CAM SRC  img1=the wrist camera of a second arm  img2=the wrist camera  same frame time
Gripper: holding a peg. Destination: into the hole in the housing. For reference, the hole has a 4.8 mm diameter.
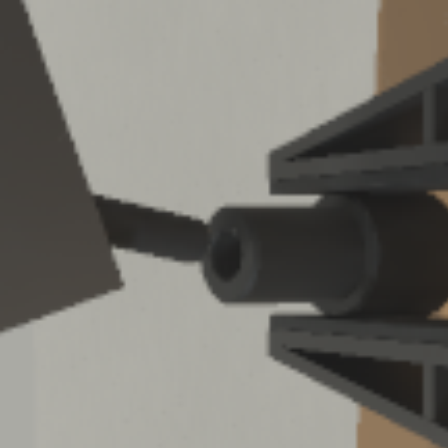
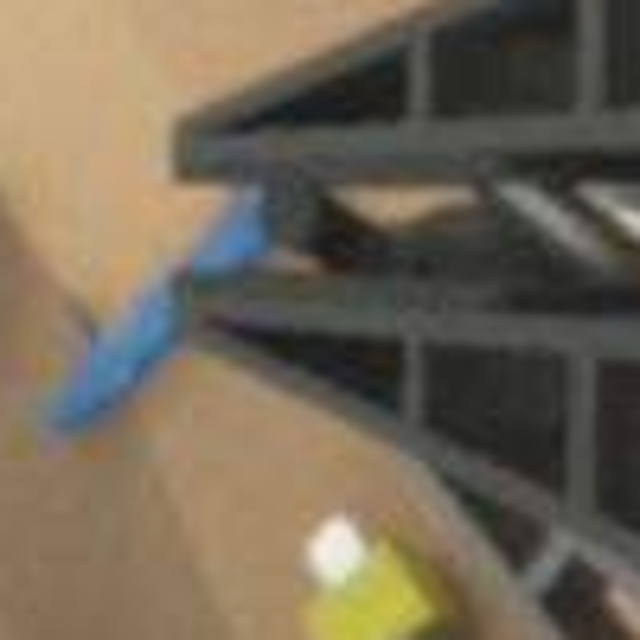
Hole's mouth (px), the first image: (225, 254)
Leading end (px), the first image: (198, 242)
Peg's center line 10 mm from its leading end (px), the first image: (111, 222)
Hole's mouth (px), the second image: (401, 284)
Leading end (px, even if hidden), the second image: (387, 263)
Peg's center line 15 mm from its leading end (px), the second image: (339, 238)
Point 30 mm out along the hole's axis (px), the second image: (231, 290)
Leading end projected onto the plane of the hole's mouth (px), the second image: (399, 262)
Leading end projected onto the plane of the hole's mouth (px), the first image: (219, 242)
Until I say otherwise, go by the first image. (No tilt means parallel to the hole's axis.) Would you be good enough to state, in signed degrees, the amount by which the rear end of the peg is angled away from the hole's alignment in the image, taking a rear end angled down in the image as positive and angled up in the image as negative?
-10.3°
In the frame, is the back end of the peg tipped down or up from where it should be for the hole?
up
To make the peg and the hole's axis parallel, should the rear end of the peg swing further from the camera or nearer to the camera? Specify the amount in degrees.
2.7° further
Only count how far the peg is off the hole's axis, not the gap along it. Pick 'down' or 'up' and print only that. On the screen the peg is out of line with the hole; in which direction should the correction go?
down
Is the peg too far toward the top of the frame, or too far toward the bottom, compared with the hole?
Too far toward the top
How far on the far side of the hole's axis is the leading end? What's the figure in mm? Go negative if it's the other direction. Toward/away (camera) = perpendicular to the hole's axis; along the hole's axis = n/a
1.1
